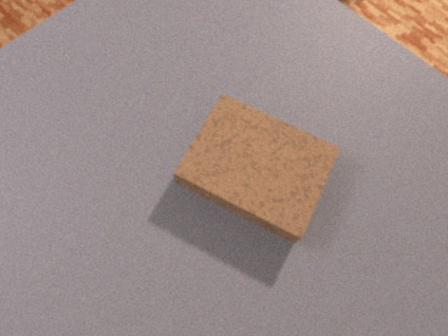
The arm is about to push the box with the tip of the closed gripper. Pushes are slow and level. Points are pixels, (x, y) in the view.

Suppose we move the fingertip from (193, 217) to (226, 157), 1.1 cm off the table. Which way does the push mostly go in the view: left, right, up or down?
up

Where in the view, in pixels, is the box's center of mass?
(256, 165)

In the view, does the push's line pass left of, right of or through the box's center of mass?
Left of it

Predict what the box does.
It slides, and turns clockwise by about 25° (seen from above).
